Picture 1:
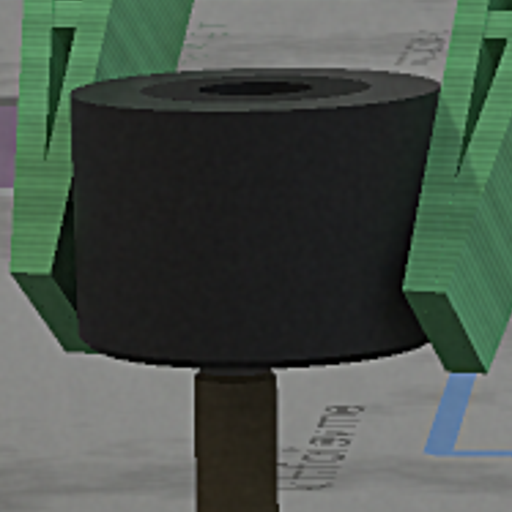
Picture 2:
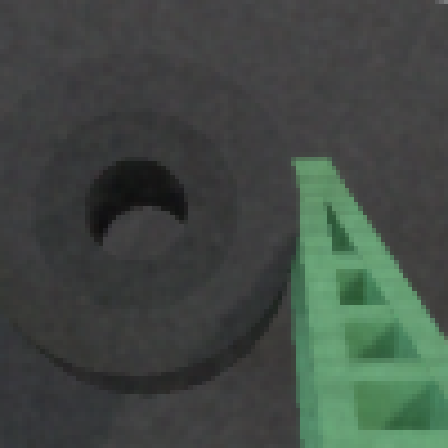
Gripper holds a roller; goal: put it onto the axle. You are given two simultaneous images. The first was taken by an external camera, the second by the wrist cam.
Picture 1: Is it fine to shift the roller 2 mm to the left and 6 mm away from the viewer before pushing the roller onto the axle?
Yes. It's already straight, so go ahead.
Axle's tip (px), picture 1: [235, 370]
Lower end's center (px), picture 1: [261, 338]
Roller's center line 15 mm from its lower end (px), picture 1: [257, 151]
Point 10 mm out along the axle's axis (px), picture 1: [233, 248]
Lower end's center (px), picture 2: [146, 250]
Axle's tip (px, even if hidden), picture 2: [187, 304]
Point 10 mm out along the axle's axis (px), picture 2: [184, 289]
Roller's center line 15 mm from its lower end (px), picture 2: [138, 220]
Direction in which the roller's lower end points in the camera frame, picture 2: [-0.01, 0.26, 0.97]
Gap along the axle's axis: 4 mm
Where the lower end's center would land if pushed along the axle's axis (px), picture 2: [148, 257]
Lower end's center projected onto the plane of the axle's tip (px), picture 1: [262, 383]
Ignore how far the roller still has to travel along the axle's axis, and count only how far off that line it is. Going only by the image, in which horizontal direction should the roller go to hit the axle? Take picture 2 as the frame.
Rightward
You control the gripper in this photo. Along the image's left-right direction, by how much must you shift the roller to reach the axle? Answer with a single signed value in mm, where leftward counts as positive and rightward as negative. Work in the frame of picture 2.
-4 mm
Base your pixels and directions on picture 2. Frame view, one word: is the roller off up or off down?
up
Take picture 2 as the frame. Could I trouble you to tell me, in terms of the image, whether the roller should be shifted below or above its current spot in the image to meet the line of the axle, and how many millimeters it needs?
Below, 5 mm
